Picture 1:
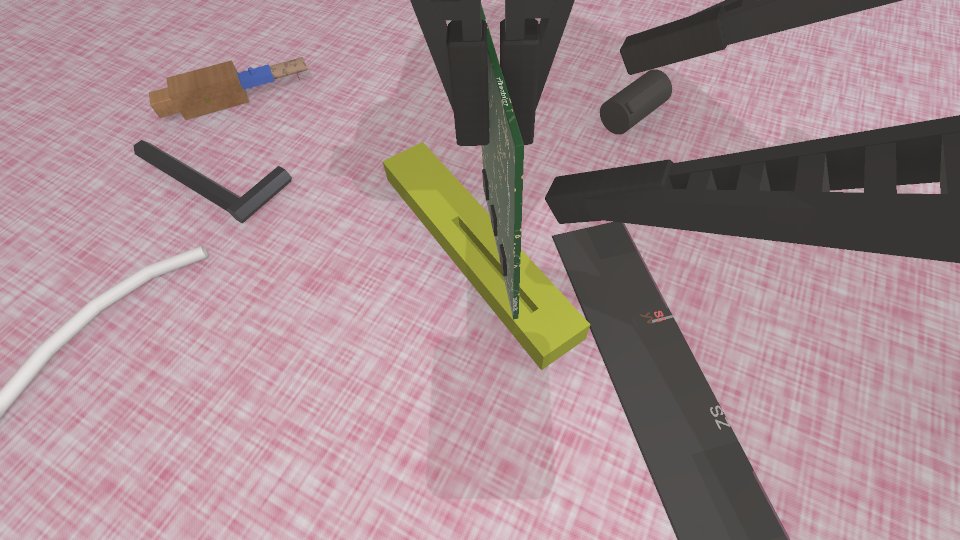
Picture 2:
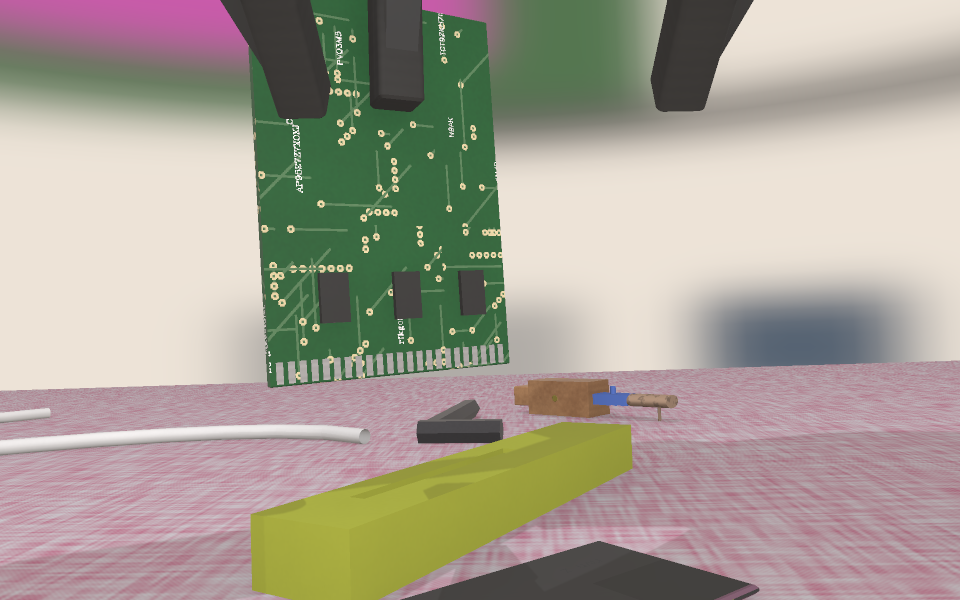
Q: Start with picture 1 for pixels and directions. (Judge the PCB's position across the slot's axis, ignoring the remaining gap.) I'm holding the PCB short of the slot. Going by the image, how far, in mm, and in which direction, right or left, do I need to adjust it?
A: 3 mm, left

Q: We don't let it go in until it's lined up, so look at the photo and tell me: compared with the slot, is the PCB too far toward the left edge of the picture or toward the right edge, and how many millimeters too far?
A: Toward the right edge, 3 mm

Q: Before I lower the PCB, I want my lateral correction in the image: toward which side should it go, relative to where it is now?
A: The left.

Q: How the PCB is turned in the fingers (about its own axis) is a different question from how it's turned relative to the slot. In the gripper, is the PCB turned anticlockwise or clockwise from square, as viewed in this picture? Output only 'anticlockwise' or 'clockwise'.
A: anticlockwise

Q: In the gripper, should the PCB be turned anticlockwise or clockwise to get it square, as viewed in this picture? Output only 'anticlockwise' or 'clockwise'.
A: clockwise

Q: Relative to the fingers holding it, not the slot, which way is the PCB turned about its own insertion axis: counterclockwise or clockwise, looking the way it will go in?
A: Counterclockwise

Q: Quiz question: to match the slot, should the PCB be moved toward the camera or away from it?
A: Away from it

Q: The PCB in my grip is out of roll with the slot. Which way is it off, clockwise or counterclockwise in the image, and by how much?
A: Clockwise, by 25°.

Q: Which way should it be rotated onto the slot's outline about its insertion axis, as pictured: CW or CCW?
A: CCW

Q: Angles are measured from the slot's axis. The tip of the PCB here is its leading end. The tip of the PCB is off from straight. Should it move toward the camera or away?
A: toward

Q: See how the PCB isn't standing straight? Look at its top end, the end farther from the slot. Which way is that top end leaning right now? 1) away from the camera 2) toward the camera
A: 2
